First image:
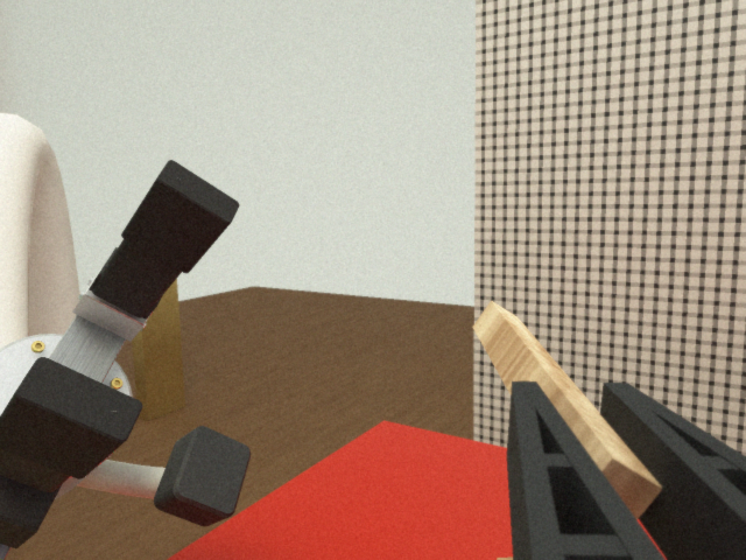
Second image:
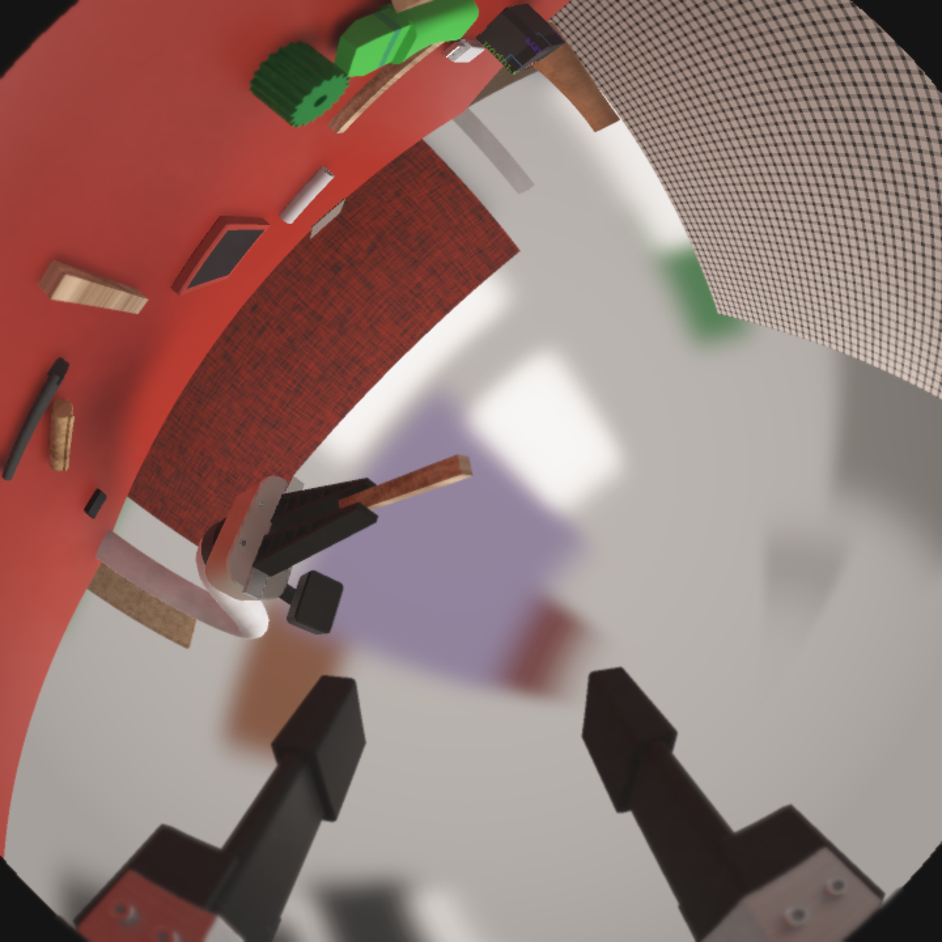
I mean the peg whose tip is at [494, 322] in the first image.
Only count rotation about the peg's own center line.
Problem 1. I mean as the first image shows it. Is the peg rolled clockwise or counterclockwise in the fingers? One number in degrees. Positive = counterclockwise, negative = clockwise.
-32
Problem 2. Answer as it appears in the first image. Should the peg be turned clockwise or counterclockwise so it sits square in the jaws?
Counterclockwise
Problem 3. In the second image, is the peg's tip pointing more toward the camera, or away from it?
Toward
